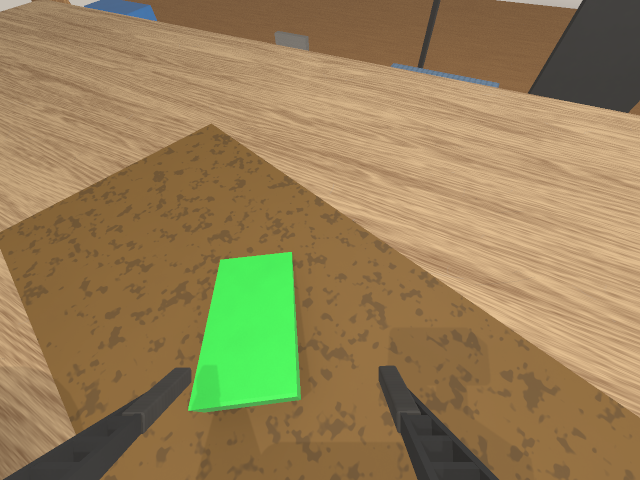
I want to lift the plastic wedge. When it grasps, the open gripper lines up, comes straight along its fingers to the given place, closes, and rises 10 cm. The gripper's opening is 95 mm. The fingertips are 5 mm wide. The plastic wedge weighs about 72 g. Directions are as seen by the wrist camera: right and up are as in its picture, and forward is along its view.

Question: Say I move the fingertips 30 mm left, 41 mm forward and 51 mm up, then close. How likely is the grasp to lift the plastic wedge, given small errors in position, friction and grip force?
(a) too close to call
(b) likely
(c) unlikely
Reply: c

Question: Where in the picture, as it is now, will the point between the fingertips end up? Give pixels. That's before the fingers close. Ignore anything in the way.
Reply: (247, 266)
